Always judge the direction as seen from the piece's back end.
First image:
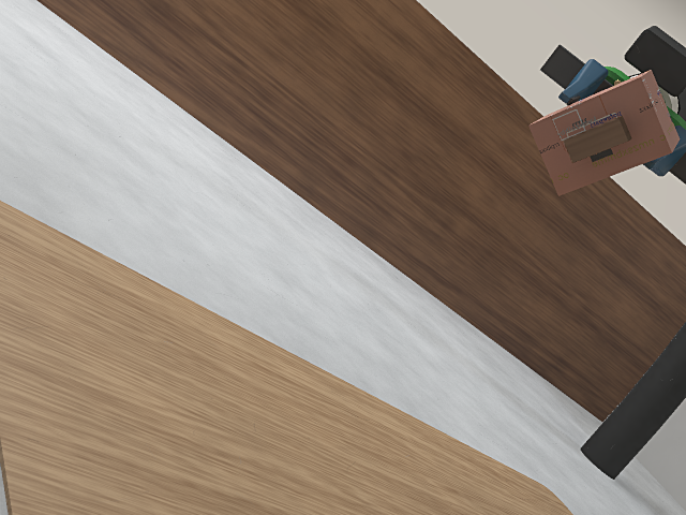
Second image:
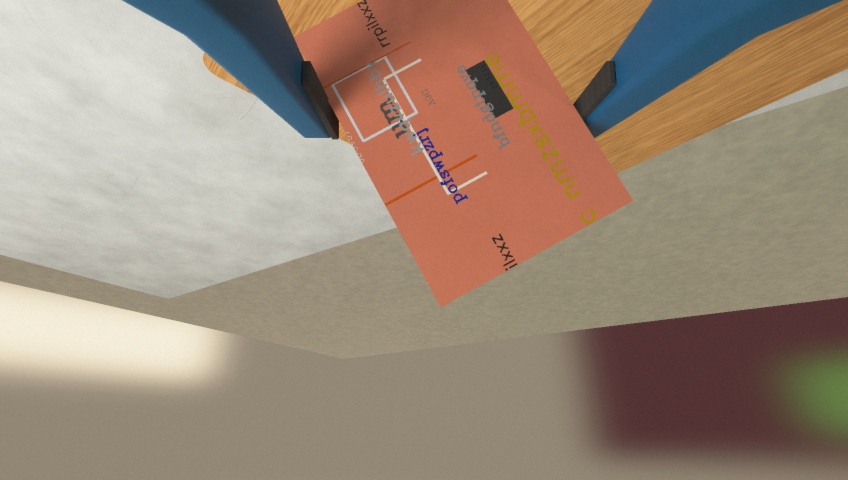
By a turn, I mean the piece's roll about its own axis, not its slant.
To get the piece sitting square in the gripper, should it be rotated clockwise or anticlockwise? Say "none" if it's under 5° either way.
clockwise

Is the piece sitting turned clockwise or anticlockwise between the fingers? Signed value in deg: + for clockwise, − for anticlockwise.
-28.7
